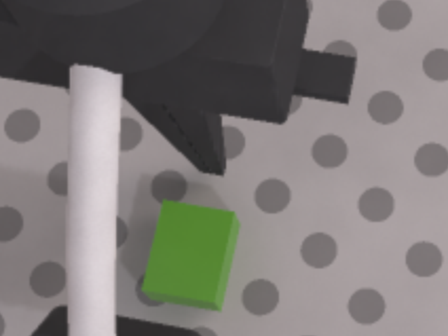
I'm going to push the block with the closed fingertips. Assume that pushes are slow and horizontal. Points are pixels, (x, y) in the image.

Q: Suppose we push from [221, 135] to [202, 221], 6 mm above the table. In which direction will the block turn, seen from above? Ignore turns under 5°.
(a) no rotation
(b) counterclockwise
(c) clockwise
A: a
